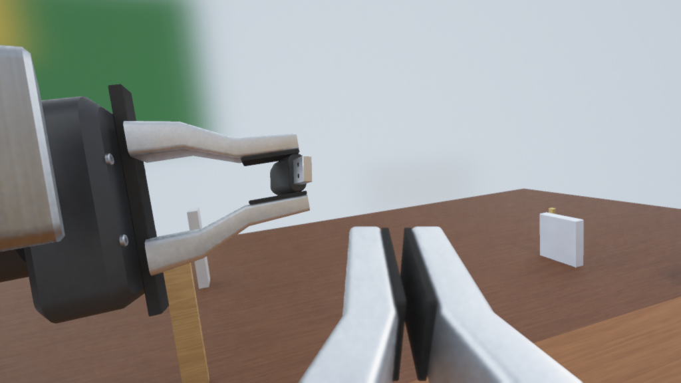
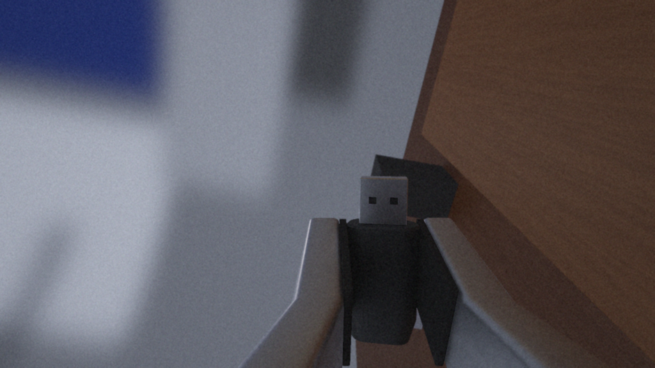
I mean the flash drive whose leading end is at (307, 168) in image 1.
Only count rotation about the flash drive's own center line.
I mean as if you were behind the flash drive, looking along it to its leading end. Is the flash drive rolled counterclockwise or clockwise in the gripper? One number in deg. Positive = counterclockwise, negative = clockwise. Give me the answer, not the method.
+9

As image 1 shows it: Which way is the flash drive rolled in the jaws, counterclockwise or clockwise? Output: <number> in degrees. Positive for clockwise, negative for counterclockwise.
+9
